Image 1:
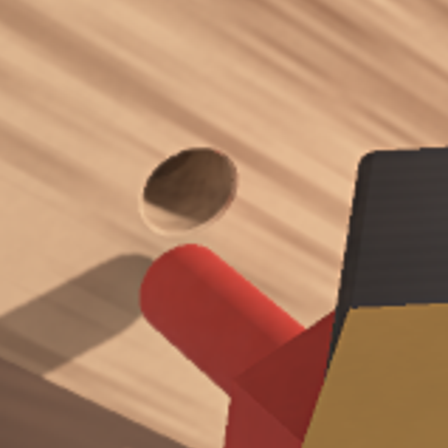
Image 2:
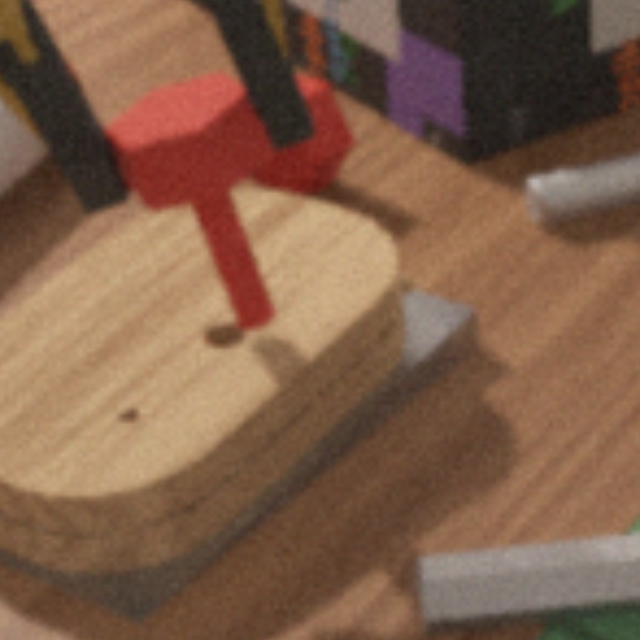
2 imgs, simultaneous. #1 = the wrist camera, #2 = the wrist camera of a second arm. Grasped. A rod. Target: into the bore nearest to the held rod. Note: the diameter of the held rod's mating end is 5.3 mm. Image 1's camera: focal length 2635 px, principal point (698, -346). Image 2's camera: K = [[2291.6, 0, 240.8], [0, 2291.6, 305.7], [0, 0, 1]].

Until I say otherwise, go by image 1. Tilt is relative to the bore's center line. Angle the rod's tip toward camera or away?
toward
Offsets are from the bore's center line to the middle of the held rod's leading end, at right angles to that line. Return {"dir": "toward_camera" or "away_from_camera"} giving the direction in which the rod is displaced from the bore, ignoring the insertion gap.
{"dir": "away_from_camera"}
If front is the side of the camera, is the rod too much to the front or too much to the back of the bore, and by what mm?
Too much to the back, 3.5 mm.
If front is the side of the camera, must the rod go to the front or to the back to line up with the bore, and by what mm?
To the front, 3.5 mm.
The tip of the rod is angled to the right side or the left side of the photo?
It is angled to the left side.
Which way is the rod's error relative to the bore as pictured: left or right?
Left
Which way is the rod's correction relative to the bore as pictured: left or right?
Right
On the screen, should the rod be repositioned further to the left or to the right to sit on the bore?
It should be repositioned further to the right.
